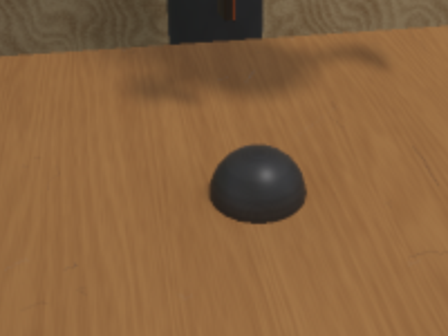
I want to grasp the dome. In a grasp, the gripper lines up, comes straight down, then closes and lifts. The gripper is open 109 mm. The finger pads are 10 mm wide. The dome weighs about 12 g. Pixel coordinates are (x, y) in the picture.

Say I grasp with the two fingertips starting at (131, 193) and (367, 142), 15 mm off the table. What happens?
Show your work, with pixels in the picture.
Way in: clear.
The fingers overlap it by 7 mm from their tips.
They meet a corner or a slope.
That's too steep for friction to hold.
Answer: It slips out of the fingers as they lift.
